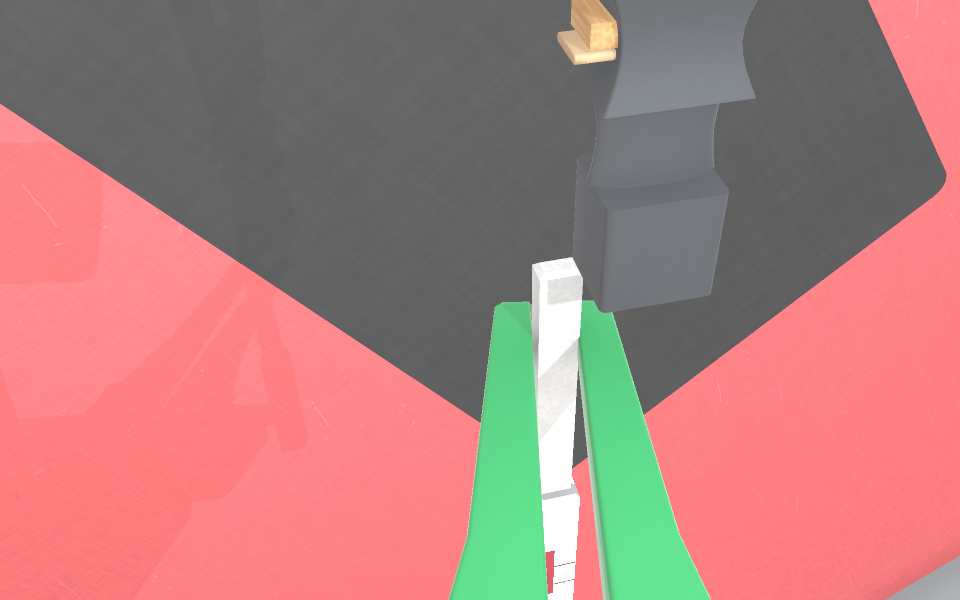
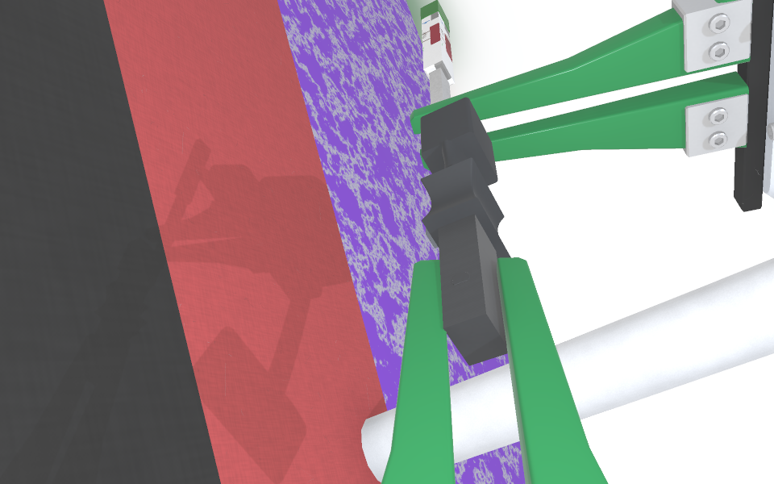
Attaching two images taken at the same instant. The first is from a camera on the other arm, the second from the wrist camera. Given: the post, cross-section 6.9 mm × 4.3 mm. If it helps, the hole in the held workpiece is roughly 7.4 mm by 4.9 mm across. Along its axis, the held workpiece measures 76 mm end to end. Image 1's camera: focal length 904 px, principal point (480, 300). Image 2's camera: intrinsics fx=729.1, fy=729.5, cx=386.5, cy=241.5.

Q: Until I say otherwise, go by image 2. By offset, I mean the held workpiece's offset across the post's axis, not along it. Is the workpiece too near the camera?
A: Yes
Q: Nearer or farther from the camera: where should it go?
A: farther
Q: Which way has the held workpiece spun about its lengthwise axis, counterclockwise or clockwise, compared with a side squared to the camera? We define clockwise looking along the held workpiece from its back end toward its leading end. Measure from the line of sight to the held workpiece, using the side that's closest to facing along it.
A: counterclockwise
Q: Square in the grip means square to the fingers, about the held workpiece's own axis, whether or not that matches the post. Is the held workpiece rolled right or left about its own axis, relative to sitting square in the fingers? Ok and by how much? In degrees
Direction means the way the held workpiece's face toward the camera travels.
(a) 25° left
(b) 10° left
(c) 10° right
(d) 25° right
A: a
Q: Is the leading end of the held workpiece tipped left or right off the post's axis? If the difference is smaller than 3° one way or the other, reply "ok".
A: ok
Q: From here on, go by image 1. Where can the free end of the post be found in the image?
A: (557, 264)
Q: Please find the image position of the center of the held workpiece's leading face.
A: (639, 275)
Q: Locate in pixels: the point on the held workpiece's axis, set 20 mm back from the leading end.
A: (652, 157)
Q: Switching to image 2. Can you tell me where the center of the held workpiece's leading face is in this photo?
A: (456, 131)
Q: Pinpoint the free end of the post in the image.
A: (445, 165)
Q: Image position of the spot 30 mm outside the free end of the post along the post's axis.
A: (450, 232)
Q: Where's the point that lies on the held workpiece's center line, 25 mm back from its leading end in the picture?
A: (461, 184)
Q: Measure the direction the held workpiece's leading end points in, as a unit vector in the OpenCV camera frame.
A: [0.02, -0.64, 0.77]
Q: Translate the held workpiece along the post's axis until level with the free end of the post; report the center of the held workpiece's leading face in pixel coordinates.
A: (456, 127)
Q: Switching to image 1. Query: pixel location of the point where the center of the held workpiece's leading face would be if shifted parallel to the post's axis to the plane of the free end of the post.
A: (638, 286)
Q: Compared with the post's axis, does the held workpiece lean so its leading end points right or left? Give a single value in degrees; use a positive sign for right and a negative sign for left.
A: 0
